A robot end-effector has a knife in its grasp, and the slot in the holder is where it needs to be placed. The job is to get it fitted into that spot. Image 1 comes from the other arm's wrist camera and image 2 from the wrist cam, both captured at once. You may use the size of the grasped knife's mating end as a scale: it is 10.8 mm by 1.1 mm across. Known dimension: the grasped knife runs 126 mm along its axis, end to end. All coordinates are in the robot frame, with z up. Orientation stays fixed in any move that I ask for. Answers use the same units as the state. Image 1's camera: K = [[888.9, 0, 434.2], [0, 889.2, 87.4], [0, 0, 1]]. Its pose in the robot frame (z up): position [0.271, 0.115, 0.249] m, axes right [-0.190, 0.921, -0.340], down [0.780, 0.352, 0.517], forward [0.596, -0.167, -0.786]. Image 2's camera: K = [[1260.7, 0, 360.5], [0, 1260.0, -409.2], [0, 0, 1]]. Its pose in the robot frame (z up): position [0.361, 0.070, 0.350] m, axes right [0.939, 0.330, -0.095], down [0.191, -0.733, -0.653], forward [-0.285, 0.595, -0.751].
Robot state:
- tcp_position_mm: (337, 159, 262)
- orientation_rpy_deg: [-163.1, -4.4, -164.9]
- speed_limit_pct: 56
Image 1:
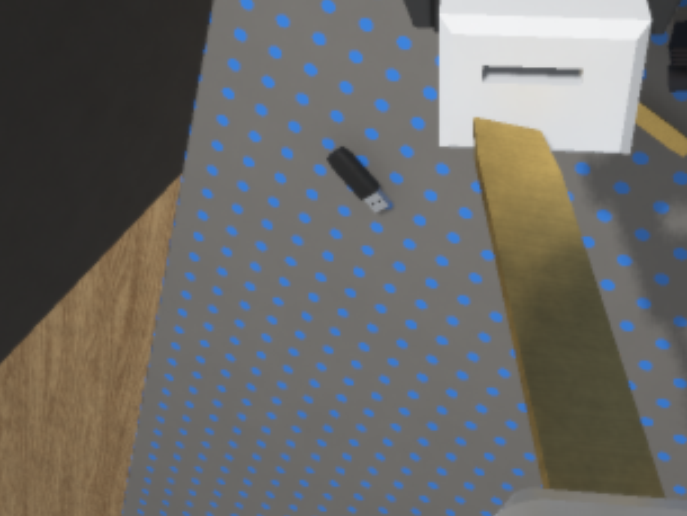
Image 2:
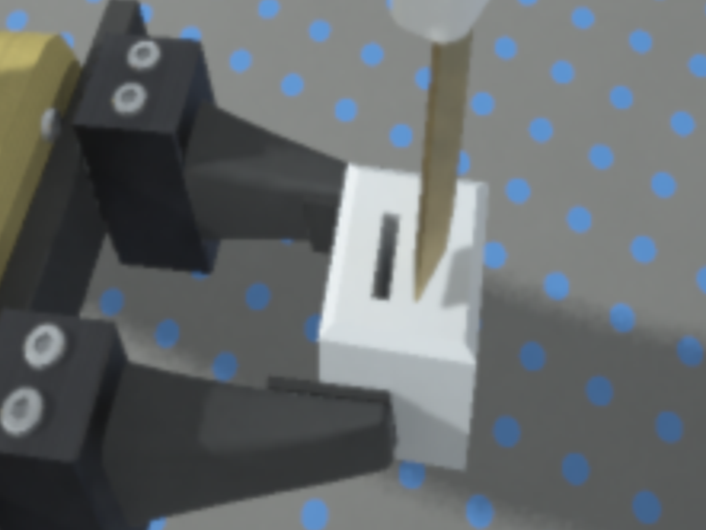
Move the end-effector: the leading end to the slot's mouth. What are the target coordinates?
(330, 160, 260)

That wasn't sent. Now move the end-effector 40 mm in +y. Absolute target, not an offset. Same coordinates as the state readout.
(337, 199, 262)
